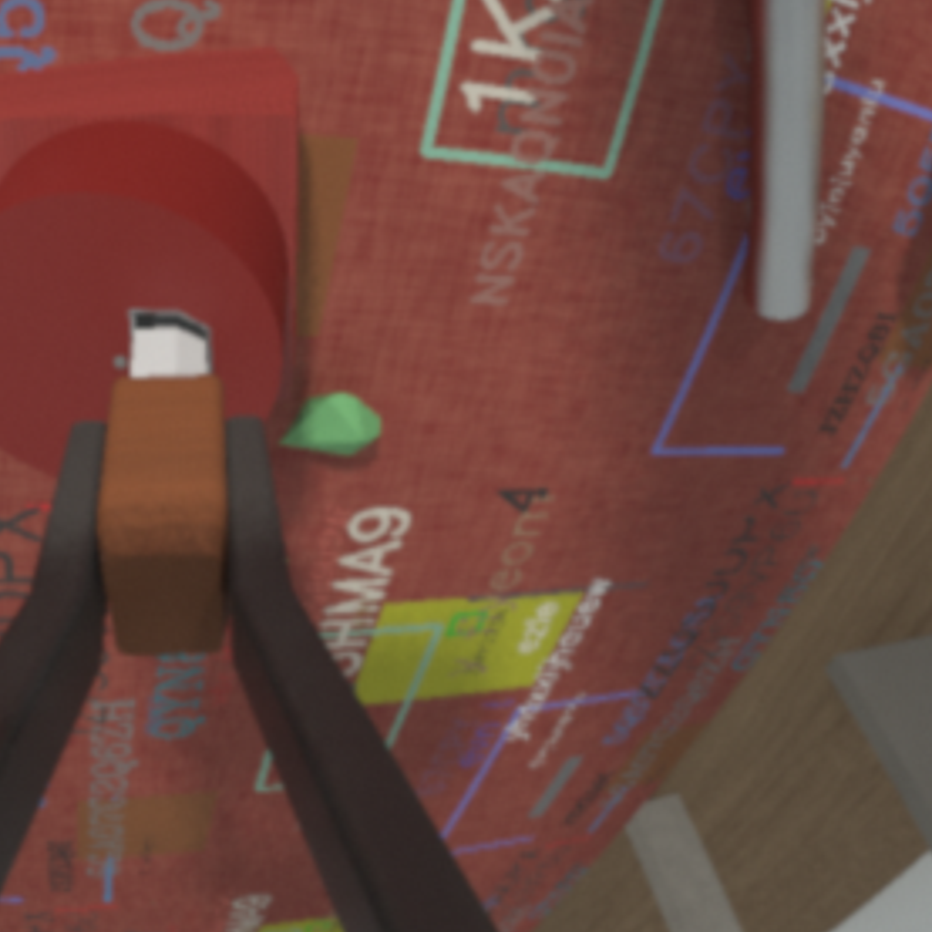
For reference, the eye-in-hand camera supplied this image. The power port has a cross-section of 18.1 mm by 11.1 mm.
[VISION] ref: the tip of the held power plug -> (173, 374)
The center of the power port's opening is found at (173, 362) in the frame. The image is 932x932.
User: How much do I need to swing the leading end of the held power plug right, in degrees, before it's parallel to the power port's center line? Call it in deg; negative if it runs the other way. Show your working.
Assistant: Leading end at (173, 374)
30 mm back along its center line: (168, 508)
If it were straight, that would be at (143, 507)
The difference has a component of 24.5 px right
At about 7.59 px/mm, that's 24.5 / 7.59 = 3.2 mm
Its rear end leans asin(3.2 / 30) = 6° that way, so its leading end points left
Answer: 6

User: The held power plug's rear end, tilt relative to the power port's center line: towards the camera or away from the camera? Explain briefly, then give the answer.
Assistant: Leading end at (173, 374)
30 mm back along its center line: (168, 508)
If it were straight, that would be at (143, 507)
The difference has a component of 4.4 px towards the camera
At about 5.4 px/mm, that's 4.4 / 5.4 = 0.8 mm
Its rear end leans asin(0.8 / 30) = 2° that way, so its leading end points away from the camera
Answer: towards
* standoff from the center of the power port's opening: 2.2 mm
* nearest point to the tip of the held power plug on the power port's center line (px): (171, 370)
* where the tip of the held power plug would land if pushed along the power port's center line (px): (175, 366)
